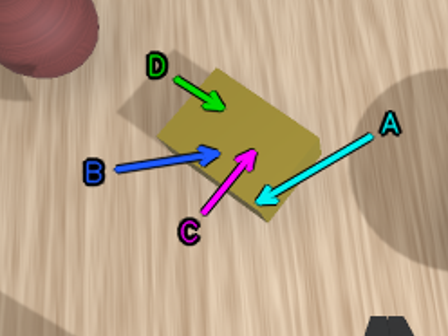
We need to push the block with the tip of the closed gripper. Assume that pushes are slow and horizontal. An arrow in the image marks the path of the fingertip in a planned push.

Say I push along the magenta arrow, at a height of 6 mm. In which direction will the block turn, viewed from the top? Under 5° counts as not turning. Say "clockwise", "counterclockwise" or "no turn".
counterclockwise
